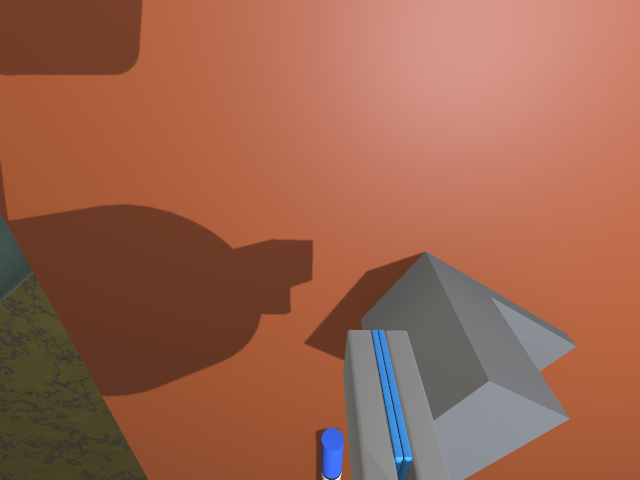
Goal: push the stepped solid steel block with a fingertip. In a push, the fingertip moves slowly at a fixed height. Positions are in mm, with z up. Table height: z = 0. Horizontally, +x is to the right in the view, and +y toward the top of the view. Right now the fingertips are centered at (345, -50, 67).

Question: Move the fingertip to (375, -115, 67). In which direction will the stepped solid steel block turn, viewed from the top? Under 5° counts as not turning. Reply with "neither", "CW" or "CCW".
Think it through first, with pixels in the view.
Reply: The push goes from (373, 353) to (429, 455).
In the view, it goes mostly down.
The center of mass is at (452, 354). Projected to the push's height, it's at (483, 428).
The push's line passes left of the center of mass.
Pushing down, left of the center of mass, turns it counterclockwise.
Answer: CCW

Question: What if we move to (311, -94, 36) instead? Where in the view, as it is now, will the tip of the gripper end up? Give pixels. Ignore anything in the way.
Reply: (282, 363)

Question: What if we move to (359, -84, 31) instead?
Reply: (386, 339)

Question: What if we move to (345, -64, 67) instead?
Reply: (370, 380)

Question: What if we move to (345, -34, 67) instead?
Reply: (377, 318)

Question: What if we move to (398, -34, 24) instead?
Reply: (489, 241)

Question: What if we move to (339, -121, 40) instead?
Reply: (340, 405)

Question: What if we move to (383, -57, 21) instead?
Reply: (440, 280)
